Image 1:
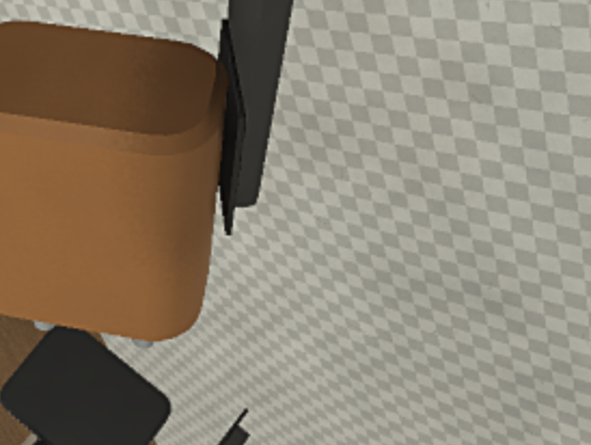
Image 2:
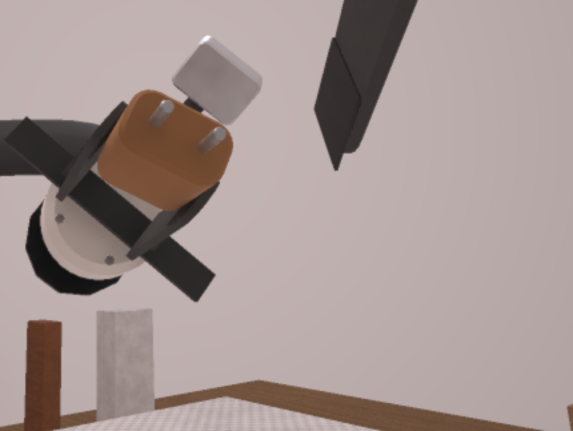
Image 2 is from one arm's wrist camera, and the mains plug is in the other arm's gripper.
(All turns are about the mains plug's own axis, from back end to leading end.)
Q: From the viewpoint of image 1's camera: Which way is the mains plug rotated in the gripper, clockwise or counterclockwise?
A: clockwise

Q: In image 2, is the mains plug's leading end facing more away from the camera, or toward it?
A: toward

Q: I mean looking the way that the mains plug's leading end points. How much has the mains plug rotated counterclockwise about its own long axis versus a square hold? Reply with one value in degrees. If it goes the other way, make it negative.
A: -14

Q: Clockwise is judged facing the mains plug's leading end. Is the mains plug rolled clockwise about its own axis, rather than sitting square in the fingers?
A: no
